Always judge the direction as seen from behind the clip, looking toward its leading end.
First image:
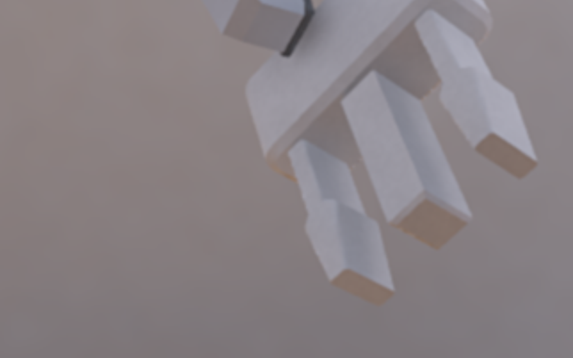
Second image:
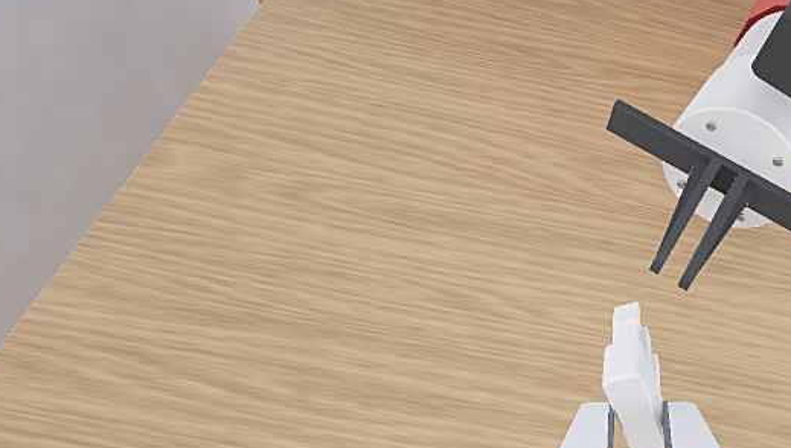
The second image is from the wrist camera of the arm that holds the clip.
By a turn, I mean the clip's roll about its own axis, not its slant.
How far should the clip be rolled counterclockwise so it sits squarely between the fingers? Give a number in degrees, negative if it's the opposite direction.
-17
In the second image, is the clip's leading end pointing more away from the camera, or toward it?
away
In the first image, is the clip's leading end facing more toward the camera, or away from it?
toward
